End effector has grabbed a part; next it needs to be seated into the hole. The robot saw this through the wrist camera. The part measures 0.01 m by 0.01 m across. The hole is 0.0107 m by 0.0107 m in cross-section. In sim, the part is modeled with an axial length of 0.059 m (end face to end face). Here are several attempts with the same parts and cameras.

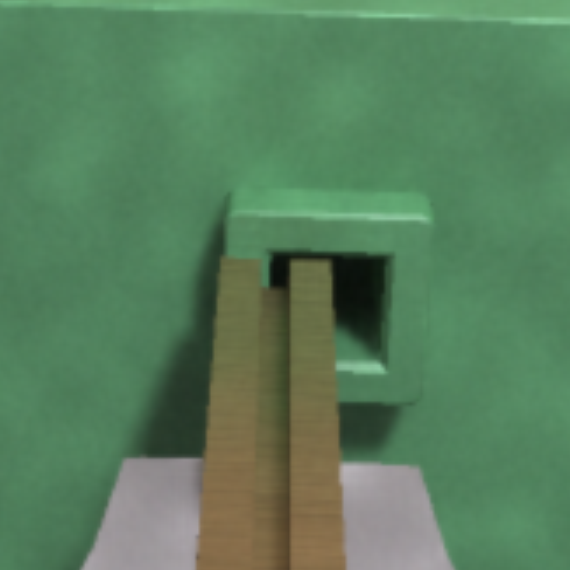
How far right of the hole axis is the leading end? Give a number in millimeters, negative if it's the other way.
-5

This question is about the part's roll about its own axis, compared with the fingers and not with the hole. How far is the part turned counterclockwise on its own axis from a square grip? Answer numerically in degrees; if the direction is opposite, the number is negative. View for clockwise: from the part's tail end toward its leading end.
0

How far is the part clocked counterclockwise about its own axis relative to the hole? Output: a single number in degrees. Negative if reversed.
0
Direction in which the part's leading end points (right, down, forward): [0.00, -0.50, 0.87]
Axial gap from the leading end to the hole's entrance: 2 mm

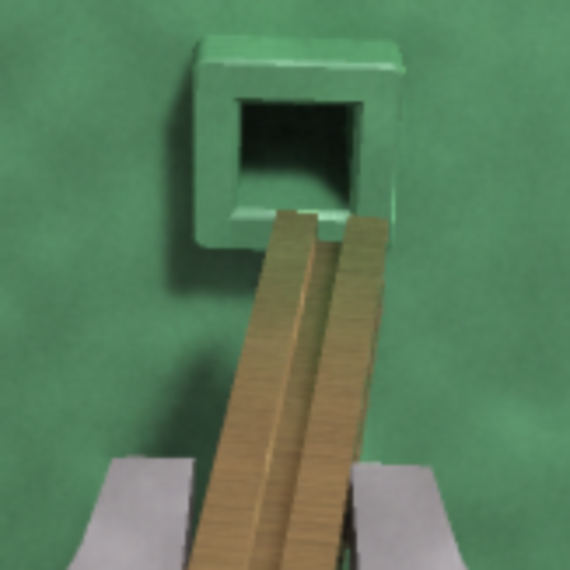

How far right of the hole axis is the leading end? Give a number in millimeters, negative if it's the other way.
3

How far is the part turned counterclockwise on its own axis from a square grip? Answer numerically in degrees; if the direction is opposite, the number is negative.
0

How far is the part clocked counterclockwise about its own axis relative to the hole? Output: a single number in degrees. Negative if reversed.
0
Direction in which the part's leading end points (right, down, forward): [0.11, -0.61, 0.78]
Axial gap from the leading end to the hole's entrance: 11 mm
